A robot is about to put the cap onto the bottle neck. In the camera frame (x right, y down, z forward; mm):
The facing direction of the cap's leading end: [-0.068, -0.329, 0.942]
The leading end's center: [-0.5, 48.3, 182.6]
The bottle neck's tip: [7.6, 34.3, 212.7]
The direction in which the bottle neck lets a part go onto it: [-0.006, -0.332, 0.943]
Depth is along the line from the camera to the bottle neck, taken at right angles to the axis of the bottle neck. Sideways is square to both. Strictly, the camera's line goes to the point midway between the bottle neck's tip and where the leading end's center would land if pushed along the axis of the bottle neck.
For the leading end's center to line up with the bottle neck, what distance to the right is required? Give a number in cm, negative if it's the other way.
0.85
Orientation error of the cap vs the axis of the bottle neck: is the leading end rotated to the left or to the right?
Left
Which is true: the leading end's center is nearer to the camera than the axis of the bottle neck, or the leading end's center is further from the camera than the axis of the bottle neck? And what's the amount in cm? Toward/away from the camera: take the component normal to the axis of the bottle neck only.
Further, 0.29 cm
